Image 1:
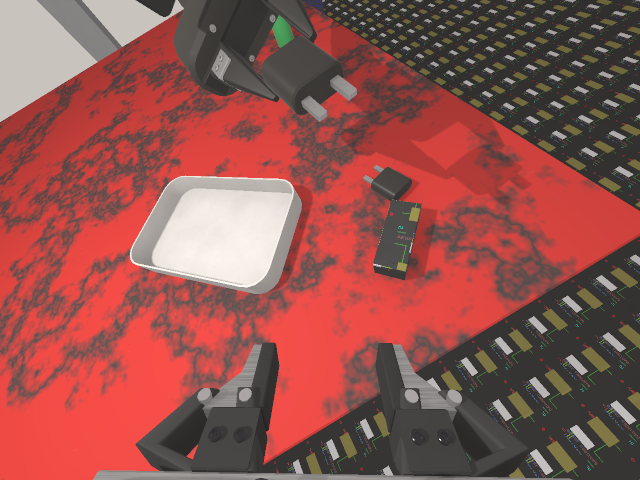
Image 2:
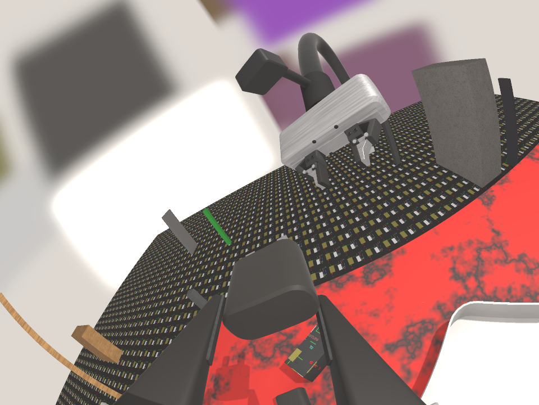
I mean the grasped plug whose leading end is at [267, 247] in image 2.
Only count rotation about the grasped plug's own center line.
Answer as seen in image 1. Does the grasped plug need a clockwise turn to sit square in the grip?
No
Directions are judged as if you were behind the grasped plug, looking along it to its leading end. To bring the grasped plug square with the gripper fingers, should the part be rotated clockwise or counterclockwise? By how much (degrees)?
29° clockwise
